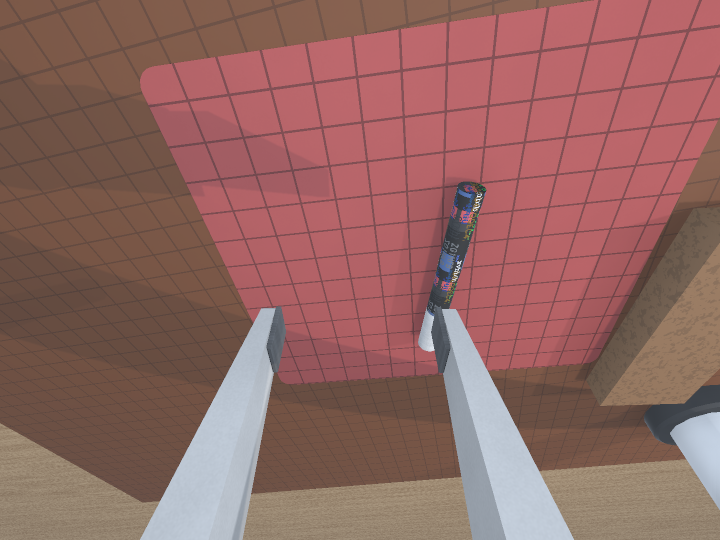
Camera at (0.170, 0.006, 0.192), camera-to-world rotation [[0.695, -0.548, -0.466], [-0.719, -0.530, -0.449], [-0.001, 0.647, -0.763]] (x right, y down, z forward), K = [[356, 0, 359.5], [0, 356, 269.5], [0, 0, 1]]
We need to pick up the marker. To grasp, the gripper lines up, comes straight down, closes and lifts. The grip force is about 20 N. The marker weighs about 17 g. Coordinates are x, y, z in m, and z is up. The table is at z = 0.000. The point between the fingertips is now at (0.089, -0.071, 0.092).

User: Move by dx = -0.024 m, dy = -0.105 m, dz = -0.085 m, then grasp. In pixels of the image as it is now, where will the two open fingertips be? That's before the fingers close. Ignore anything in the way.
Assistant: (395, 315) and (477, 315)

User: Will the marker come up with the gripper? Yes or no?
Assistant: Yes
